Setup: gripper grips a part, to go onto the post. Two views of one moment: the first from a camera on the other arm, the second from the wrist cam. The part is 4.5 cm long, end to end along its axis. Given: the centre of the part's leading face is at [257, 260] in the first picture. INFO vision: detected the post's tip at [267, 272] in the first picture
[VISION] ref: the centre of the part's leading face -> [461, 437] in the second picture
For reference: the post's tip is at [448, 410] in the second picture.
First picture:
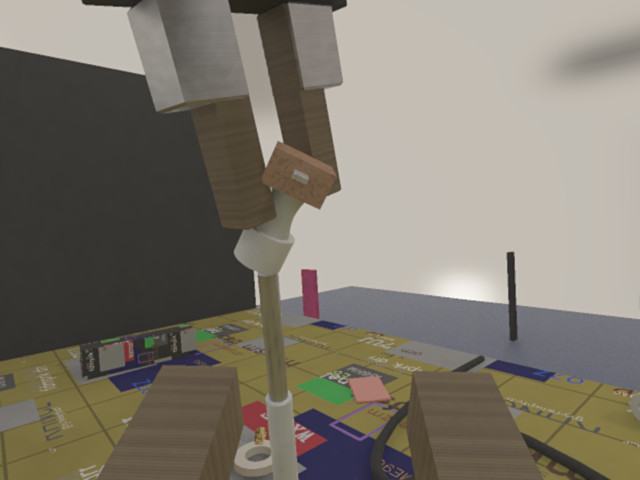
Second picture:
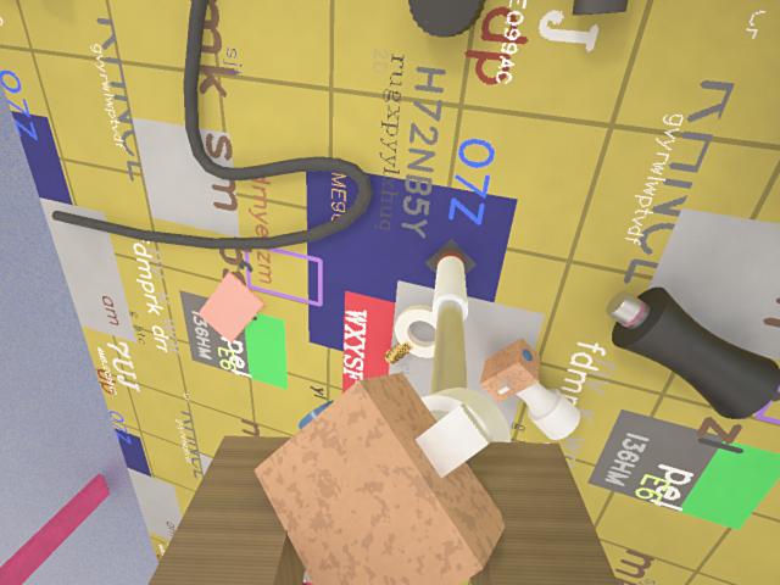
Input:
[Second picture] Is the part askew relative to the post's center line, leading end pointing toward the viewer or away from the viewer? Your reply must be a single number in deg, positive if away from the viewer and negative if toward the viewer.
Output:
23.3
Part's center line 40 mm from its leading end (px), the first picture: [299, 171]
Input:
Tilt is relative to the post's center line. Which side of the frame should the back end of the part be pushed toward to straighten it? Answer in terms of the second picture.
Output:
Right
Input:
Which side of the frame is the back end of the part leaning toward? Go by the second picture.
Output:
Left
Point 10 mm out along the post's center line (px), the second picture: [448, 439]
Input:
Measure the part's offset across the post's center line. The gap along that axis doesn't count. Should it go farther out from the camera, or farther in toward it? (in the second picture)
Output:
Farther in toward the camera, 3 mm.
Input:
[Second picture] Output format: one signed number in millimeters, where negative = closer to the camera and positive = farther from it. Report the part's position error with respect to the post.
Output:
3
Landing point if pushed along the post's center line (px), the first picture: [258, 272]
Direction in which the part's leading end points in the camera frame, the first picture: [-0.44, 0.85, 0.29]
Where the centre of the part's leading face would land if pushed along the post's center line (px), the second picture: [461, 422]
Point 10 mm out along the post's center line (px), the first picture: [265, 249]
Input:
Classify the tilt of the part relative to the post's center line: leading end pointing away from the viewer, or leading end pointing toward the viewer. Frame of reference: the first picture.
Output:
Away
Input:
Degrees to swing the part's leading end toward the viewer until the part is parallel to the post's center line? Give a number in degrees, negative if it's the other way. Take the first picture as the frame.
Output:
6.0
